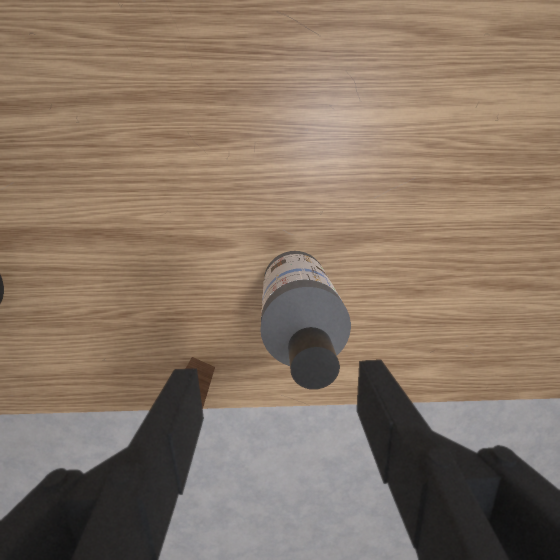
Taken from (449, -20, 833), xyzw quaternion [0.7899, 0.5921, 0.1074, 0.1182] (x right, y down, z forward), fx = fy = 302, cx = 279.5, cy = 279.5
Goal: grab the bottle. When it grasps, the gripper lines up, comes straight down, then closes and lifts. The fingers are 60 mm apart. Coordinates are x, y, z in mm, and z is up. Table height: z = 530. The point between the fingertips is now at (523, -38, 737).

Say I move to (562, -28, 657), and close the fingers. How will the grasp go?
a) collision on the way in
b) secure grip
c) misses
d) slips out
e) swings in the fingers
b
